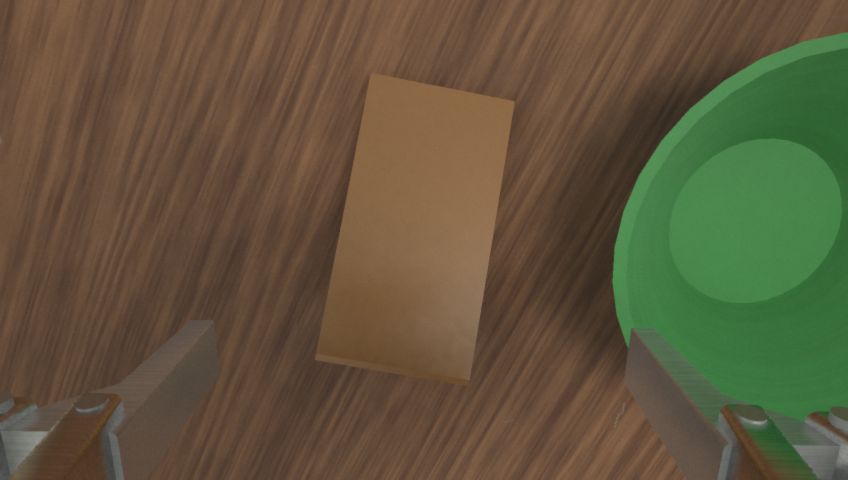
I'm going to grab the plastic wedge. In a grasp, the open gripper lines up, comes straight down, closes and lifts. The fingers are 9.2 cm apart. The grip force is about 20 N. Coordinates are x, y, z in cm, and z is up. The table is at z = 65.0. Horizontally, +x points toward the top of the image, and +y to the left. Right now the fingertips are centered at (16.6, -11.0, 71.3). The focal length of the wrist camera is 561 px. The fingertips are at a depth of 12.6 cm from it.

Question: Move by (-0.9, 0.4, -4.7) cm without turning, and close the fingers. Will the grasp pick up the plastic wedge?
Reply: Yes

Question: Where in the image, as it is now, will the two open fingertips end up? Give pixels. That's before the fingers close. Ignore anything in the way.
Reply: (260, 302) and (557, 308)

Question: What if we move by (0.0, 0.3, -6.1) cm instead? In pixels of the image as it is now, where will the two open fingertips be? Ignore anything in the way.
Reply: (273, 261) and (554, 266)

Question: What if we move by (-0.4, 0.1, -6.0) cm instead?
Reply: (281, 274) and (561, 279)

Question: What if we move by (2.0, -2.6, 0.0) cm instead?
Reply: (329, 264) and (760, 271)
